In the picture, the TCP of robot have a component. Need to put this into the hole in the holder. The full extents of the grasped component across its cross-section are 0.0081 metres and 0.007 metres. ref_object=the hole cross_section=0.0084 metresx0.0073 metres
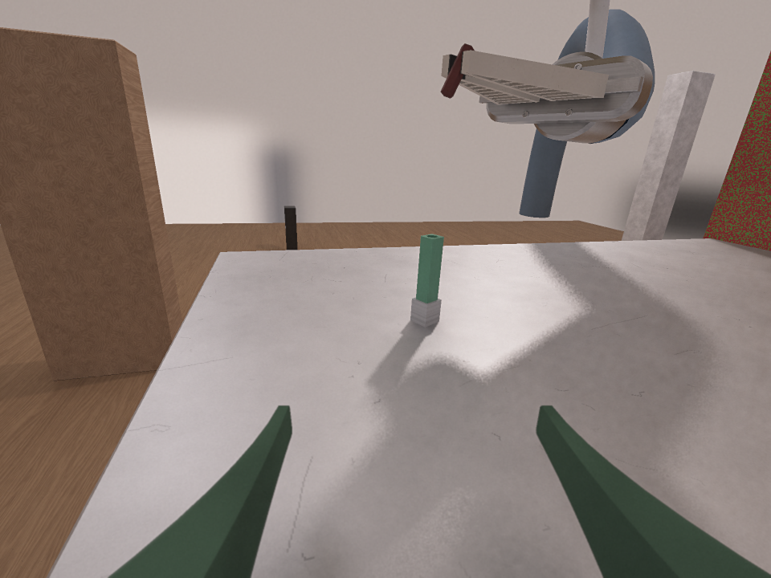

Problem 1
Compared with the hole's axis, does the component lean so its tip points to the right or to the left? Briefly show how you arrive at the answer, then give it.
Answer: Tip at [446, 94]
20 mm back along its center line: [462, 60]
If it were straight, that would be at [450, 52]
The difference has a component of 13.0 px to the right
At about 1.84 px/mm, that's 13.0 / 1.84 = 7.1 mm
Its top leans asin(7.1 / 20) = 21° that way, so its tip points to the left
Answer: left
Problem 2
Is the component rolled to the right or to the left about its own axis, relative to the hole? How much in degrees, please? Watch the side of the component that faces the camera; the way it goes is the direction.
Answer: Unclear from this view: somewhere between 24° left and 9° right. A closer look or another angle would help.
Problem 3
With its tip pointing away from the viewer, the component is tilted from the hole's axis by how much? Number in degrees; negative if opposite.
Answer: -19
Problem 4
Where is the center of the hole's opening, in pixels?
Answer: [432, 236]
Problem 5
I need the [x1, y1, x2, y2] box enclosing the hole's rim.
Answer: [426, 235, 438, 237]
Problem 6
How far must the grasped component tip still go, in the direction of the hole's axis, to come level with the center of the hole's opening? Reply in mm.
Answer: 82.6 mm
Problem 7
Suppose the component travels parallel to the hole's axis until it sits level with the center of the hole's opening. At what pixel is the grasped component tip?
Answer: [433, 238]
